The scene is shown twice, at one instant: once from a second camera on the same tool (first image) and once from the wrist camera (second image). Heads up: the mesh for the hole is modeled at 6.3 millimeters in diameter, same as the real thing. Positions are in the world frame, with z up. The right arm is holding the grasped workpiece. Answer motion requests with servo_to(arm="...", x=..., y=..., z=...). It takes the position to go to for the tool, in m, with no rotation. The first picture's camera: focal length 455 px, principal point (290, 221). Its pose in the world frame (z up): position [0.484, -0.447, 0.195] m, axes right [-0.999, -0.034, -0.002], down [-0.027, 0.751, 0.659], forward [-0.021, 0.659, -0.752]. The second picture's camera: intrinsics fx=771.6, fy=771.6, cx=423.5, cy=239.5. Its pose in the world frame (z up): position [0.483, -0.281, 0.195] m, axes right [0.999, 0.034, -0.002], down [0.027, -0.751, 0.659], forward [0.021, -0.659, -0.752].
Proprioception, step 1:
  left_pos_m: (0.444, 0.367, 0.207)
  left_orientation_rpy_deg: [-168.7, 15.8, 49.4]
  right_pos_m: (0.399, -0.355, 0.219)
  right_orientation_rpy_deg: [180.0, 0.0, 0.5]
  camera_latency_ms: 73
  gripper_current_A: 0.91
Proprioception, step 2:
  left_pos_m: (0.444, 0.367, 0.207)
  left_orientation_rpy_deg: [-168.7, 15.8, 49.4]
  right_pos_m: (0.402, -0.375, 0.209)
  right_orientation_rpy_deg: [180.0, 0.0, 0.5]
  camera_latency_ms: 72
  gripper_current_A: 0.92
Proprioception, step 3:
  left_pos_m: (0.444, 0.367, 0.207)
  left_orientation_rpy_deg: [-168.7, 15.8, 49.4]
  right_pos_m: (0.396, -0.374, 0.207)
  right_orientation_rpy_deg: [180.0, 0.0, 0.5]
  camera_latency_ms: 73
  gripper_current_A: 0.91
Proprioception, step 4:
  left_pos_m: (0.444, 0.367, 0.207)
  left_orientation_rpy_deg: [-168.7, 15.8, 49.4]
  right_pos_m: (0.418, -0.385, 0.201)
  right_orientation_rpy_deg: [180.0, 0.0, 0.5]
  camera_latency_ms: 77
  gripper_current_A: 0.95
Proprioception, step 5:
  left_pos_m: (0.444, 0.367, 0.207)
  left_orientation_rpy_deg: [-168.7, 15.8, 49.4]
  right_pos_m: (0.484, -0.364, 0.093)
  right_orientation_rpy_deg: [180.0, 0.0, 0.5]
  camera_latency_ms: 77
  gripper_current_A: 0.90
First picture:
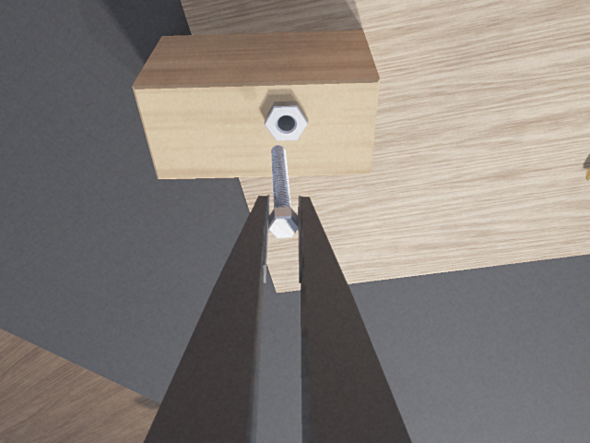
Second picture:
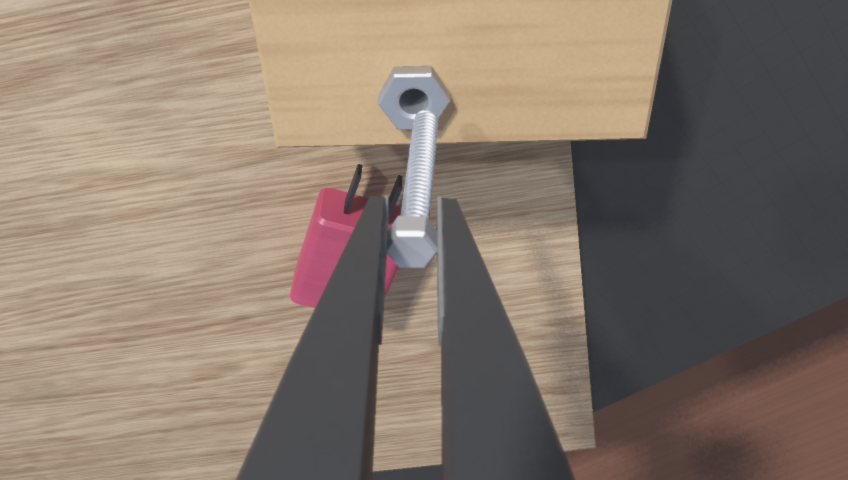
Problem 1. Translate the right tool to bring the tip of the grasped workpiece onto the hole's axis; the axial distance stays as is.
servo_to(arm="right", x=0.482, y=-0.367, z=0.093)
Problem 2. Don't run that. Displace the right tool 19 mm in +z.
servo_to(arm="right", x=0.484, y=-0.364, z=0.112)
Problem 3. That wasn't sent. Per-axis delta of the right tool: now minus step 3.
(0.088, 0.010, -0.114)
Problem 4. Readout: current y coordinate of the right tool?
-0.364 m
